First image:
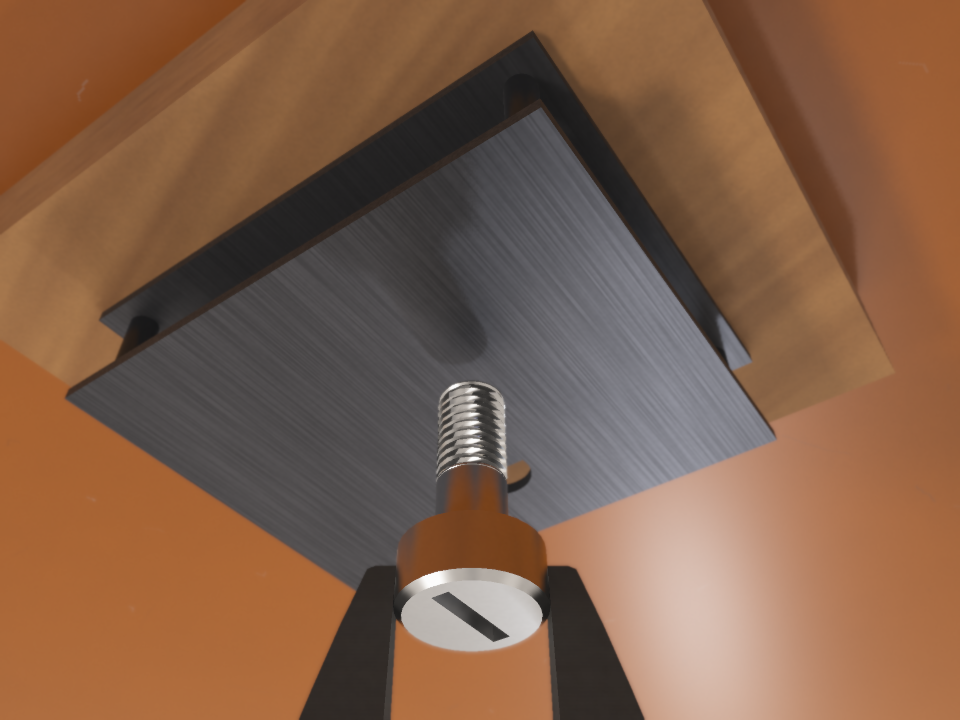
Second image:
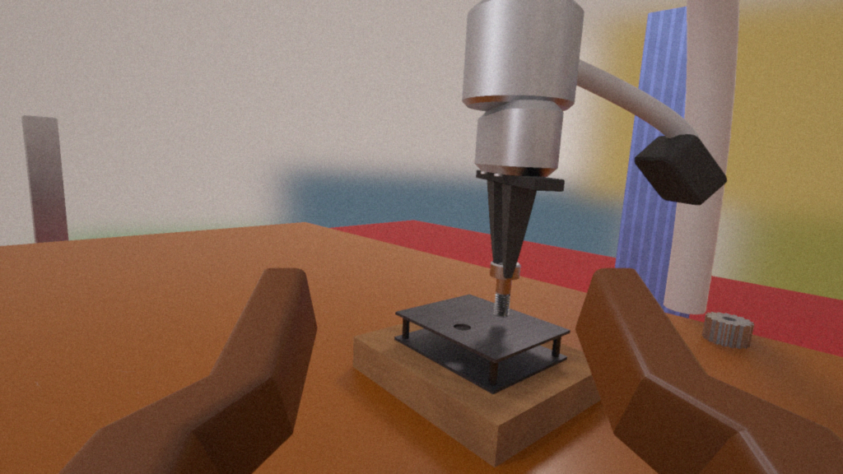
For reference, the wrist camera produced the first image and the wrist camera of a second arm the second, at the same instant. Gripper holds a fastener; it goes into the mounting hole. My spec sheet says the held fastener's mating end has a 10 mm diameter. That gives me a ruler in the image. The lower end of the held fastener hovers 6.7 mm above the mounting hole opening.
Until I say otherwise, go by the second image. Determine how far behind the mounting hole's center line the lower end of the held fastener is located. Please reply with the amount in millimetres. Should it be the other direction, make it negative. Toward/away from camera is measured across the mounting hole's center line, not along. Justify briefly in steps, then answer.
The second image: tip at (501,314), mounting hole at (462,326)
The first image: tip at (471,401), mounting hole at (498,474)
Let g be the gap along the axis, d the offset away from the second image's camera, and s the offset to the right in the second image
s ≈ 24.2 mm
In the second image it looks 10.0 mm out along the axis: 0.93 g + 0.36 d - 0.02 s = 10.0
In the first image it looks -3.7 mm across the axis (right is positive): -0.95 d + 0.3 s = -3.7
Solving: g = 6.8 mm, d = 11.5 mm
Answer: 11.5
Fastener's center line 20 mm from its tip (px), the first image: (471,513)
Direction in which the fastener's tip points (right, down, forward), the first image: [0.00, -0.71, 0.71]
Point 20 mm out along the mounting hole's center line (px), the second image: (464,297)
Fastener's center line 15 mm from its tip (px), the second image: (503,292)
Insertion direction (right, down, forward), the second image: [-0.05, 0.98, 0.18]
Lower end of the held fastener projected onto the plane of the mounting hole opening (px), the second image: (500,324)
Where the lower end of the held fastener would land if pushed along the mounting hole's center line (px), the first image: (471,369)
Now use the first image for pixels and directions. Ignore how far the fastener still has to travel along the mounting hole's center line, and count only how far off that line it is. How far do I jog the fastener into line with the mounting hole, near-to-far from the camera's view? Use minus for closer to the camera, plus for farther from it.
+26.5 mm
